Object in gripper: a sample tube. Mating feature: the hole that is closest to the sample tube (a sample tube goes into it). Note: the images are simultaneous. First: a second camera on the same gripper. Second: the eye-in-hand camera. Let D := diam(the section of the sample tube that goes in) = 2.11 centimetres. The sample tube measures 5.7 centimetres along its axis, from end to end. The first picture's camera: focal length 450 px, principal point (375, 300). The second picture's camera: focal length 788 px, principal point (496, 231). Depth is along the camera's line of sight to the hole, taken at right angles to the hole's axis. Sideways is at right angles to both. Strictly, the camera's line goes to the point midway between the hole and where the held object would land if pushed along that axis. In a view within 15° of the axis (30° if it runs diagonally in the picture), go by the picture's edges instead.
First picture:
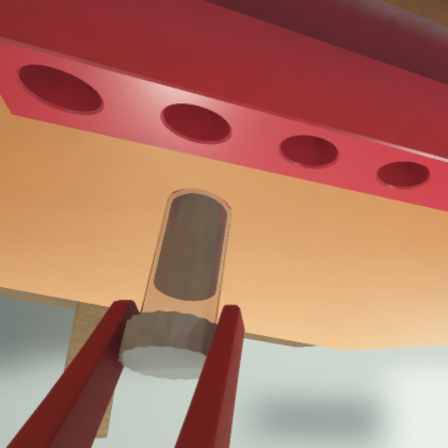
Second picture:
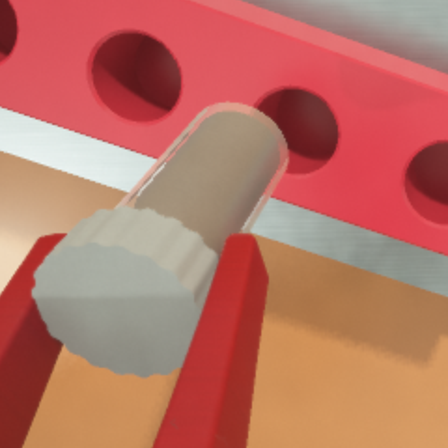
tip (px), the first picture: (200, 207)
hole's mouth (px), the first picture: (197, 125)
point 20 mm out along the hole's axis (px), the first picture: (189, 177)
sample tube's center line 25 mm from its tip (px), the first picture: (188, 269)
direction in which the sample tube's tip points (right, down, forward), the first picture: [-0.04, -0.88, 0.48]
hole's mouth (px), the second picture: (294, 132)
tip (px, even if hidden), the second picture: (240, 146)
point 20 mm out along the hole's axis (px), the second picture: (272, 148)
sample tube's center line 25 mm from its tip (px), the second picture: (196, 206)
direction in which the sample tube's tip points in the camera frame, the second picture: [0.06, -0.55, 0.84]
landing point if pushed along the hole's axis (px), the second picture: (277, 123)
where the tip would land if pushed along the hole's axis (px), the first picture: (210, 130)
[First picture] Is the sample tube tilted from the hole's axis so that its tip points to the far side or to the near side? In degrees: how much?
16° to the far side
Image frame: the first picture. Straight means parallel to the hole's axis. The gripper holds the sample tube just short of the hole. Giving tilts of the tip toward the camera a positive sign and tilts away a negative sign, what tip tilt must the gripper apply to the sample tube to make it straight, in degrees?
+16°
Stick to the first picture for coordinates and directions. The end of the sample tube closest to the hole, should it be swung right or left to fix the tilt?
It should be swung left.
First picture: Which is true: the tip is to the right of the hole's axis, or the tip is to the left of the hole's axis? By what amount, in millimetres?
5 mm right
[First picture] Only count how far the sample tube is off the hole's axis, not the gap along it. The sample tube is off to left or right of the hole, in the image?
Right
